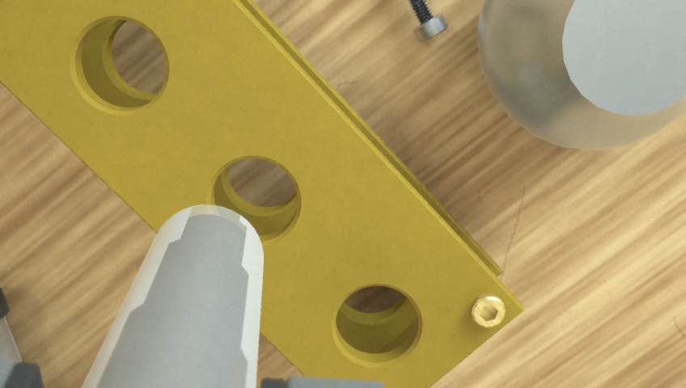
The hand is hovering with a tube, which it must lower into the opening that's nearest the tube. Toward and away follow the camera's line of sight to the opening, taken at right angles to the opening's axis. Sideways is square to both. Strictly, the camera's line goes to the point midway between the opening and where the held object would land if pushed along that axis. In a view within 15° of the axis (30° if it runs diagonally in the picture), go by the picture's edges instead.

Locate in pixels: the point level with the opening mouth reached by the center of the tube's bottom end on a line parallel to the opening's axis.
(237, 191)
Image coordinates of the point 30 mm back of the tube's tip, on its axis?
(185, 343)
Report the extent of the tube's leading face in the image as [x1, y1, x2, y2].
[158, 208, 258, 301]
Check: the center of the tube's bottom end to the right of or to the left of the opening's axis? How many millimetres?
left, 4 mm
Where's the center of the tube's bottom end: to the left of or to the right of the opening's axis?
left
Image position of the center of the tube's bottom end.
(208, 255)
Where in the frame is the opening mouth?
(253, 201)
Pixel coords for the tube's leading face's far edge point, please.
(191, 299)
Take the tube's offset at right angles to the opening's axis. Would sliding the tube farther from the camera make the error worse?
No
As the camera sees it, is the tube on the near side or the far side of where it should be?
the near side
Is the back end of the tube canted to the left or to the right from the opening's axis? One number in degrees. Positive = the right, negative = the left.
3
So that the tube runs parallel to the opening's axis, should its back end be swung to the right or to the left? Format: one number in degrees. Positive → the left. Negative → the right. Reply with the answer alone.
3
